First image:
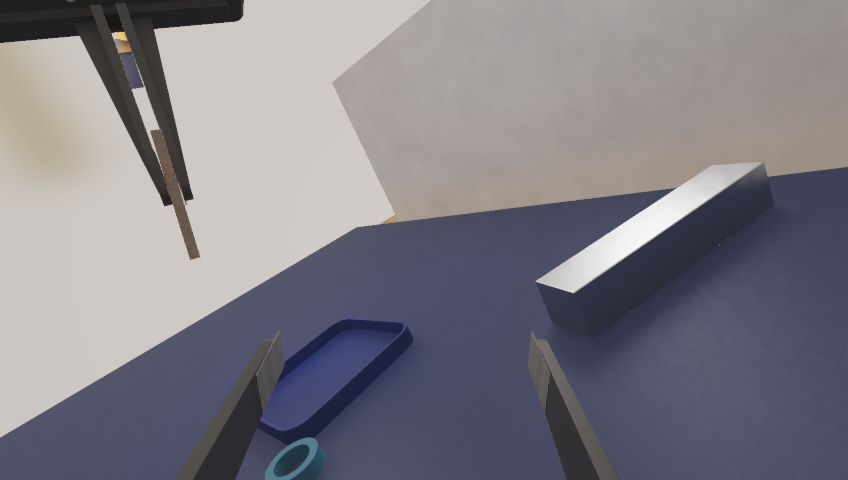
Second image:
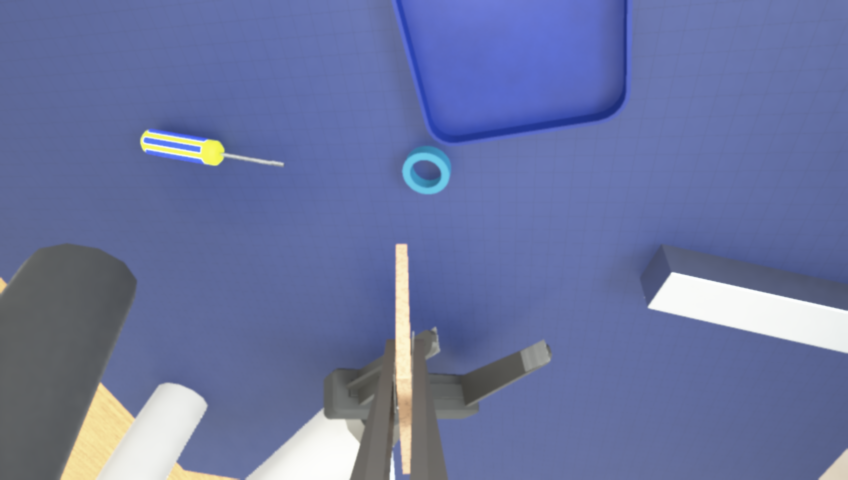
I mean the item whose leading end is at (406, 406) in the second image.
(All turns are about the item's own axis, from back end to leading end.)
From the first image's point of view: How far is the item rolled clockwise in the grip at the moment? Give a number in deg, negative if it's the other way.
3
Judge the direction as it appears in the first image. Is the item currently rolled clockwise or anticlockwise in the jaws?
clockwise
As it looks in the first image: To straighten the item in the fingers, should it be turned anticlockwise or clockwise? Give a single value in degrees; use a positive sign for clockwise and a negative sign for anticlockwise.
-3
